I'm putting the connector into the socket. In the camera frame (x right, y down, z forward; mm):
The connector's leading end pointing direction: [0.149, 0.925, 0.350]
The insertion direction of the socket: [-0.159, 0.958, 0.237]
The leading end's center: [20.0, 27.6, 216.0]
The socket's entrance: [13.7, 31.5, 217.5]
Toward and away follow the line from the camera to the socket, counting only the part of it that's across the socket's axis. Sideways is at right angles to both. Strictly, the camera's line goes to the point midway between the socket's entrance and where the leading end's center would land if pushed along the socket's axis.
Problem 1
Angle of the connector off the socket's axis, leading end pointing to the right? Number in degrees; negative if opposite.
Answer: +16
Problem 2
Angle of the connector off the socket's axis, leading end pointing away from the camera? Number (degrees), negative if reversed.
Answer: +10
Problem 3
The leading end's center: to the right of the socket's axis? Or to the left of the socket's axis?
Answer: Right
